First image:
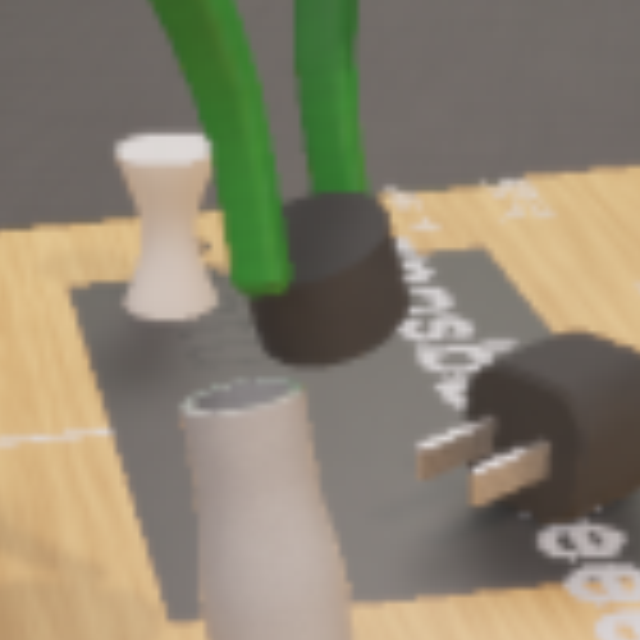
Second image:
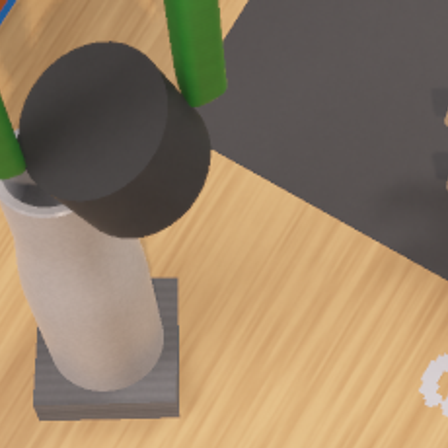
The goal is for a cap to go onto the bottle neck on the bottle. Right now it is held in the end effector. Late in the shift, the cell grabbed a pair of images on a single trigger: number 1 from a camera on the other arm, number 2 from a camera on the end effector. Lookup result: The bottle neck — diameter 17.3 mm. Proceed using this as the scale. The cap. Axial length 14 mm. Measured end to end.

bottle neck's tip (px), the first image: [241, 395]
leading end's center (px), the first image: [335, 321]
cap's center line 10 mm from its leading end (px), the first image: [318, 261]
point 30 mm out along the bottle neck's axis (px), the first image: [206, 179]
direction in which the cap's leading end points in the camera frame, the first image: [0.33, 0.68, 0.65]
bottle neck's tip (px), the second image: [48, 166]
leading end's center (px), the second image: [140, 165]
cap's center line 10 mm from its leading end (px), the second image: [106, 134]
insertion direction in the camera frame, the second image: [0.00, 0.36, 0.93]
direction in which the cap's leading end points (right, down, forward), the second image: [0.32, 0.15, 0.94]
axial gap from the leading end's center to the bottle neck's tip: 7 mm
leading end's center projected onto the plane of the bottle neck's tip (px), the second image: [146, 194]
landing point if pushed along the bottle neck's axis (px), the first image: [342, 368]
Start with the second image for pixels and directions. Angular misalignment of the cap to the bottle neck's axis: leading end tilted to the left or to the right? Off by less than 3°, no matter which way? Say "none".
right
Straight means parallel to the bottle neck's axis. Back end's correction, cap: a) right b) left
a
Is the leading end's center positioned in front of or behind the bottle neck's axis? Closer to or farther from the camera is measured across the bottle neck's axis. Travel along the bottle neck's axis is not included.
in front
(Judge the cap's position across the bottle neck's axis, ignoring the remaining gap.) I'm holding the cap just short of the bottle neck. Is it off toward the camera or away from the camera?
It's off toward the camera.
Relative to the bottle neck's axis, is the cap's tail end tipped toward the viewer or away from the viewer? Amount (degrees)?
6° toward
